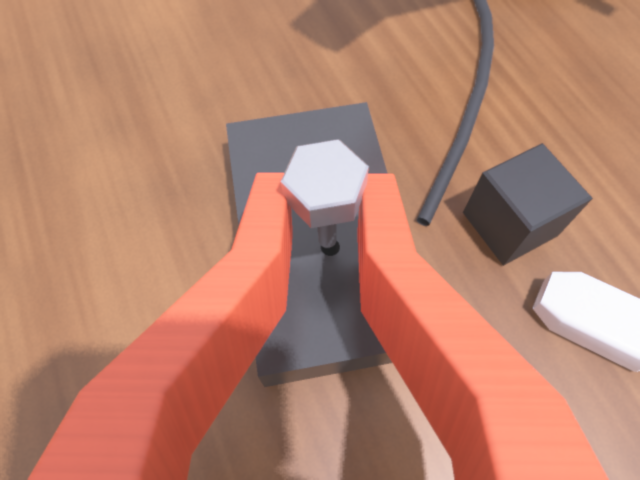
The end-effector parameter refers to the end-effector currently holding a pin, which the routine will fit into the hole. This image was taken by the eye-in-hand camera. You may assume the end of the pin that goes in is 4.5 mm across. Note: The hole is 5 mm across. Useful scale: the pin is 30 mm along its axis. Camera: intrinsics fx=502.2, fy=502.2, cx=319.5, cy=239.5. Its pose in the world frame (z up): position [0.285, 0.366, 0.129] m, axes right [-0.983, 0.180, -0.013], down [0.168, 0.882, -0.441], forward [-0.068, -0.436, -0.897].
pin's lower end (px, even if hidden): (327, 240)
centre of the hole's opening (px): (330, 247)
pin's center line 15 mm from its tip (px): (326, 209)
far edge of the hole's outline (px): (330, 238)
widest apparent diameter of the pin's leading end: 15 px
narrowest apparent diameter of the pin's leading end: 13 px
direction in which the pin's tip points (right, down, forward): [0.03, 0.45, 0.89]
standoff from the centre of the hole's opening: 4 mm
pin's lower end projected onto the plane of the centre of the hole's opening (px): (327, 247)
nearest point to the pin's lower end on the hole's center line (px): (330, 240)
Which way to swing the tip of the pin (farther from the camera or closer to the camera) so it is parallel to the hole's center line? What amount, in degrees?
0.4° farther
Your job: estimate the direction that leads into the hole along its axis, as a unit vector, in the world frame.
[0.00, 0.00, -1.00]
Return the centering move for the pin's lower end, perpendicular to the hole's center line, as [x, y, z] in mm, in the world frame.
[-0.7, 0.2, 0.0]
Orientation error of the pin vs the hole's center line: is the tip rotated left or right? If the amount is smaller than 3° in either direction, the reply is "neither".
neither
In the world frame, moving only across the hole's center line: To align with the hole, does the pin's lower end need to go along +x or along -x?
-x
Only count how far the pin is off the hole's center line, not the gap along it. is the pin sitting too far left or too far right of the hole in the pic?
too far left
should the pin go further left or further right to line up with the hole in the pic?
further right
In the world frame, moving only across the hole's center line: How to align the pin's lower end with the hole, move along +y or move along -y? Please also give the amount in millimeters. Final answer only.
0 mm
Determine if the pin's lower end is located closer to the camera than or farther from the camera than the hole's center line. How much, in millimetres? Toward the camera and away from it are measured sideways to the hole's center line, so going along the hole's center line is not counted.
0 mm
